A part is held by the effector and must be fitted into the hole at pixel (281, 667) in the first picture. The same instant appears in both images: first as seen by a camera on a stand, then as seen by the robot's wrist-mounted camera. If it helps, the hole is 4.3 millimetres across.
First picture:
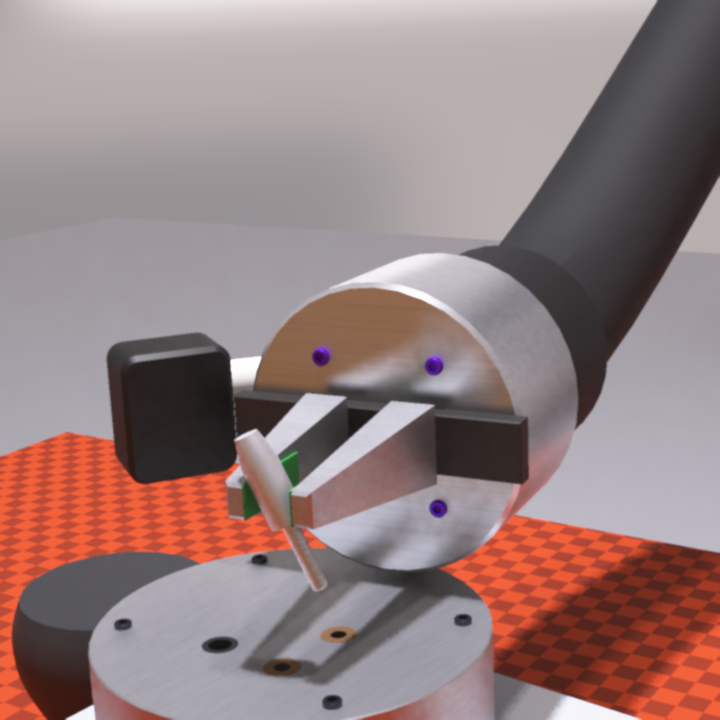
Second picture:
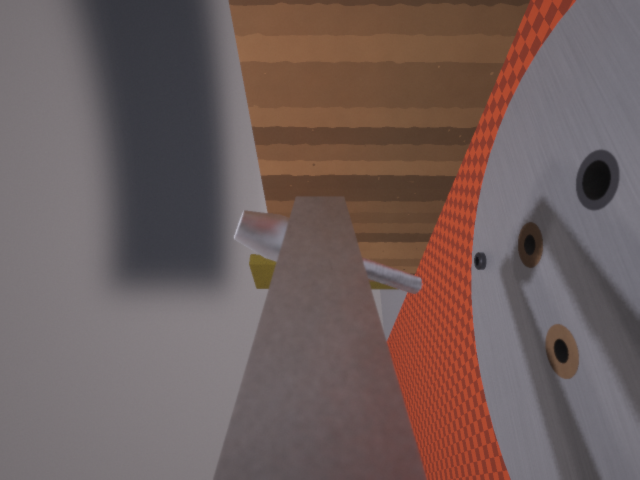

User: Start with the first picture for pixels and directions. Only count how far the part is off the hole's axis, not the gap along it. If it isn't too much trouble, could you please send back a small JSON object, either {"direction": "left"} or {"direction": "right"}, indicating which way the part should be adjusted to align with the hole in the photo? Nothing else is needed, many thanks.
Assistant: {"direction": "left"}
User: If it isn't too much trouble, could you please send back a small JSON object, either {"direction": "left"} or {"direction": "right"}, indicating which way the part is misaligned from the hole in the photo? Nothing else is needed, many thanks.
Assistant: {"direction": "right"}
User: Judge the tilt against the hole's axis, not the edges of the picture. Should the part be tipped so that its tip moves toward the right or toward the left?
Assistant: Its tip should move toward the left.
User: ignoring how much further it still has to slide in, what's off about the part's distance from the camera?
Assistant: it's too close
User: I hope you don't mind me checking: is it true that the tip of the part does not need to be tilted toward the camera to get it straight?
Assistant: Yes
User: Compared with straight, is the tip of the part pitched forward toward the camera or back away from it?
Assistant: The tip is pitched forward toward the camera.
